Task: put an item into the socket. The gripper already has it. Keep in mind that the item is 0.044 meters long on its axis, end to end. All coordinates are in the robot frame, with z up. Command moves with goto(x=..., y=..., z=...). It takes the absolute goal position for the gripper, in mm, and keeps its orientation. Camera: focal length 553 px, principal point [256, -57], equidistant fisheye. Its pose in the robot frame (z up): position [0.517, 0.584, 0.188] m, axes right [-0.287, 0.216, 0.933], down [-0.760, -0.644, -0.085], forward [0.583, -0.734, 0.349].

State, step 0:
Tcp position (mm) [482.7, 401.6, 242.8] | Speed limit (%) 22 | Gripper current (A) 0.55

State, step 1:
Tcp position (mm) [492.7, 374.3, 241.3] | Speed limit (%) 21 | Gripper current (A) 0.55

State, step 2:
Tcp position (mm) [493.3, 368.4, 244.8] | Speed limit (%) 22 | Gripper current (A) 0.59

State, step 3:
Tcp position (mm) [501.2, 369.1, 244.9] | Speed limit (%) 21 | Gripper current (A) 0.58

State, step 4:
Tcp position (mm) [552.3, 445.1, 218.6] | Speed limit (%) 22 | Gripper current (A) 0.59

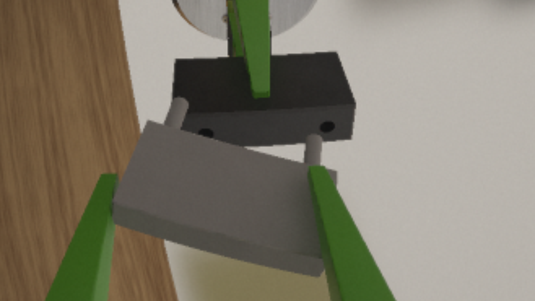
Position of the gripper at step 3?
[501.2, 369.1, 244.9]
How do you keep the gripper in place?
goto(x=552.3, y=445.1, z=218.6)
